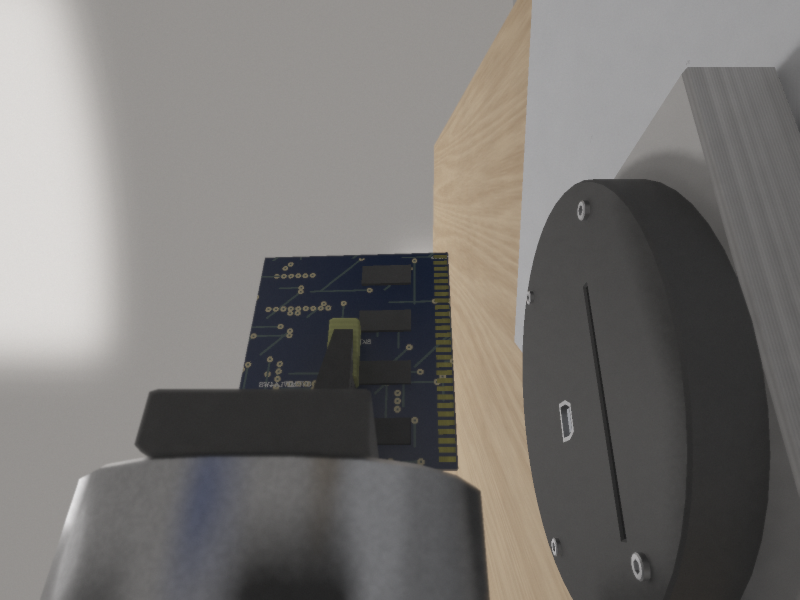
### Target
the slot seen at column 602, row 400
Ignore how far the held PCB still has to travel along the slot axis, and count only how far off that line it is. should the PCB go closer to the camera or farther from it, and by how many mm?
closer to the camera, 3.8 mm

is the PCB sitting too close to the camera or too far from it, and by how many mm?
too far from the camera, 3.8 mm

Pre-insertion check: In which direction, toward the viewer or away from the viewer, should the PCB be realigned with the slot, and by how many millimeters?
Toward the viewer, 3.8 mm

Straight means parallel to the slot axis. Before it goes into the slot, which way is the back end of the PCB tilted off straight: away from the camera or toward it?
The back end is tilted 4° away from the camera.

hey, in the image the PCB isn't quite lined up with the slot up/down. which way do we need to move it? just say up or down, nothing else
down

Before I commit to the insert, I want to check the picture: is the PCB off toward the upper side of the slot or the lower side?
It's off toward the upper side in the picture.

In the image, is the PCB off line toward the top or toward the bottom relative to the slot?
Toward the top
